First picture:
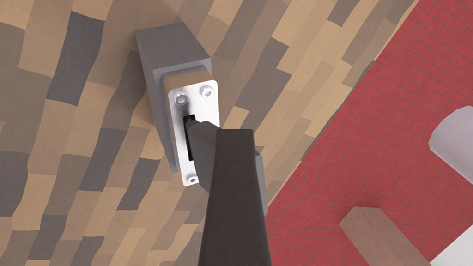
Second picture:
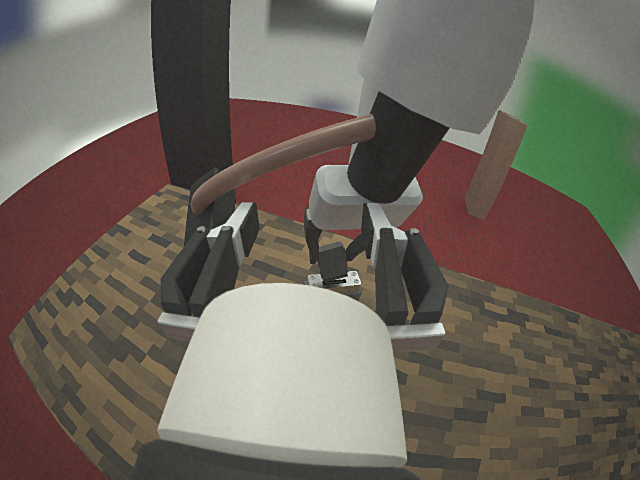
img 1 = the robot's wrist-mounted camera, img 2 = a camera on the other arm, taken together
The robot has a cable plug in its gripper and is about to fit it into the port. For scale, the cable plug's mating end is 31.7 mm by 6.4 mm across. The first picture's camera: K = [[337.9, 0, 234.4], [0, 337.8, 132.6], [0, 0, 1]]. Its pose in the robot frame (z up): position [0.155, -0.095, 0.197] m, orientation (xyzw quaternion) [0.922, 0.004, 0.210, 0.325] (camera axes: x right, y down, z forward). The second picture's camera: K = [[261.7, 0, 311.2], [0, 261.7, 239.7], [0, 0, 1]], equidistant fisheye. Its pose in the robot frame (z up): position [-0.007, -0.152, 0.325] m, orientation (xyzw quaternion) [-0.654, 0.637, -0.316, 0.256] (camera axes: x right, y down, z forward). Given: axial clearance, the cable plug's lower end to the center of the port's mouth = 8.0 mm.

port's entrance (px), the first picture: [191, 139]
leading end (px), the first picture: [196, 148]
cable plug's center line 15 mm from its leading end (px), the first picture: [211, 159]
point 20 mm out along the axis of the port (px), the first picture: [204, 164]
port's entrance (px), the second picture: [334, 282]
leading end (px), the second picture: [335, 278]
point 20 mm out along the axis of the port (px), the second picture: [337, 272]
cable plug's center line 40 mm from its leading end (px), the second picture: [330, 252]
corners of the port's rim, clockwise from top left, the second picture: [321, 281], [345, 278], [346, 282], [323, 285]
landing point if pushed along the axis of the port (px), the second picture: [334, 282]
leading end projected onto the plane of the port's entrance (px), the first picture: [191, 139]
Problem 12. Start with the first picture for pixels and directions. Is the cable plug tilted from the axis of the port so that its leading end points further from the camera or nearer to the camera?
further
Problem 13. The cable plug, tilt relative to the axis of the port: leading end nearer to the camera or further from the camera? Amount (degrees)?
further, 11°
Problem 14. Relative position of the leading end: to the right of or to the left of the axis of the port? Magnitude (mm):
0.0 mm
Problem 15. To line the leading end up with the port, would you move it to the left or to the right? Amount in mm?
0.0 mm
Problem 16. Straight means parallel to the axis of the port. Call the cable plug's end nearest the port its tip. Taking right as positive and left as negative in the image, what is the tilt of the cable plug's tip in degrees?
-16°
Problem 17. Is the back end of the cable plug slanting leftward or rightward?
It slants rightward.
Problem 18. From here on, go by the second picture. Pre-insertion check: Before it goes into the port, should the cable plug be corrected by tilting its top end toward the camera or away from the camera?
Its top end should be tilted 6° toward the camera.
